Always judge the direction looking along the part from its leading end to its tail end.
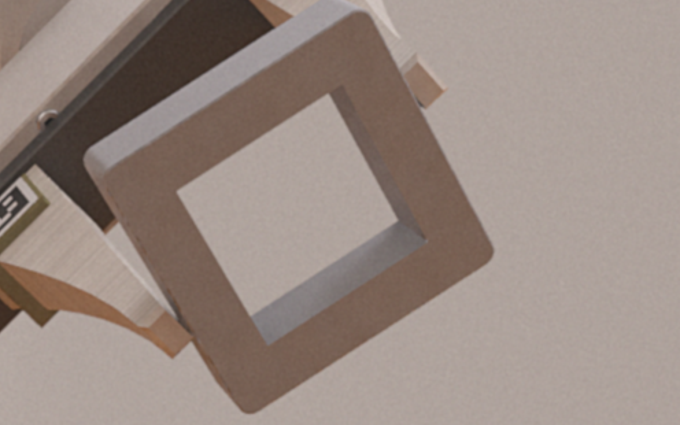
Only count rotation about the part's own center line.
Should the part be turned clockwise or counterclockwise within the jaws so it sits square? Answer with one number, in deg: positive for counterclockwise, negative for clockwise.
13

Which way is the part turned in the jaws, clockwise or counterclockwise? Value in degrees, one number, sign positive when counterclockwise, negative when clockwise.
-13
